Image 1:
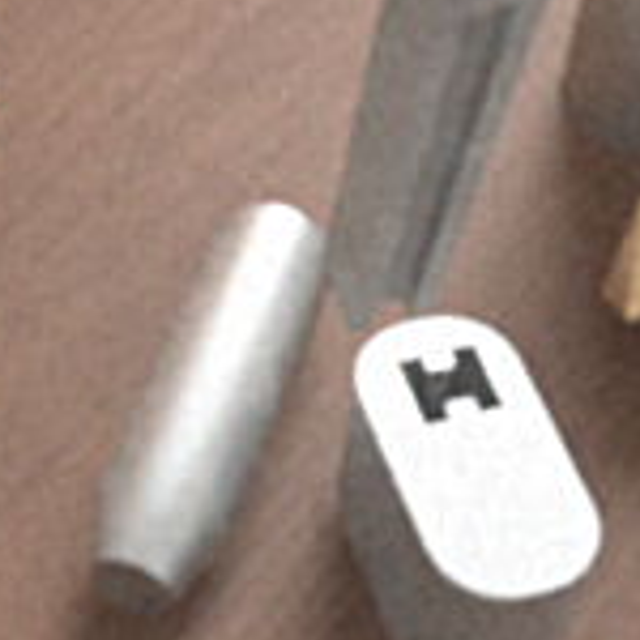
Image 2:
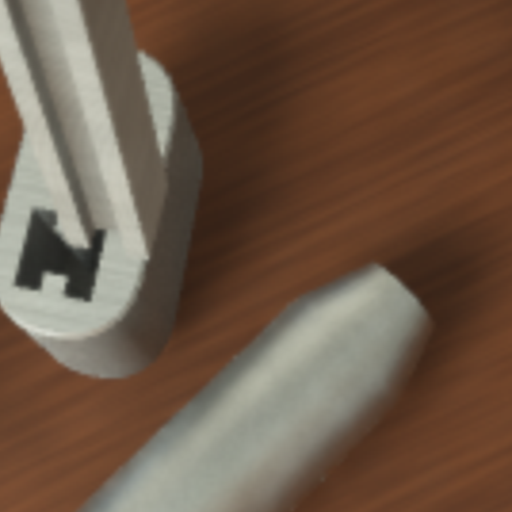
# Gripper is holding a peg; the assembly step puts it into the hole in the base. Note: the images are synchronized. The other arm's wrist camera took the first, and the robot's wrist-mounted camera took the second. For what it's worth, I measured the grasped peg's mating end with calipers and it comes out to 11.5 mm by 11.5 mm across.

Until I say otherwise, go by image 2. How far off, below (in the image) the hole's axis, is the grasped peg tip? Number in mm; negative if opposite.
+3.2

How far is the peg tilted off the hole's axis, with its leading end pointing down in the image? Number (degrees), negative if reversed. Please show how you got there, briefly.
Leading end at (118, 214)
30 mm back along its center line: (82, 93)
If it were straight, that would be at (68, 135)
The difference has a component of 42.5 px up in the image
At about 7.79 px/mm, that's 42.5 / 7.79 = 5.5 mm
Its tail end leans asin(5.5 / 30) = 11° that way, so its leading end points down in the image
=> +11

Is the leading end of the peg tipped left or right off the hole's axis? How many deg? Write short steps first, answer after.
Leading end at (118, 214)
30 mm back along its center line: (82, 93)
If it were straight, that would be at (68, 135)
The difference has a component of 14.4 px right
At about 8.14 px/mm, that's 14.4 / 8.14 = 1.8 mm
Its tail end leans asin(1.8 / 30) = 3° that way, so its leading end points left
=> left, 3 deg
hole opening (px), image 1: (450, 384)
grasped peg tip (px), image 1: (375, 285)
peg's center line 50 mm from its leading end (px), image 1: (455, 21)
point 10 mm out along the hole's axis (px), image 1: (460, 338)
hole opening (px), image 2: (61, 253)
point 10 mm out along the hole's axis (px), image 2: (45, 234)
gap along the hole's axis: 26.0 mm
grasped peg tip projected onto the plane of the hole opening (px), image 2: (151, 266)
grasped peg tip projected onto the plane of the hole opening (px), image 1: (355, 410)
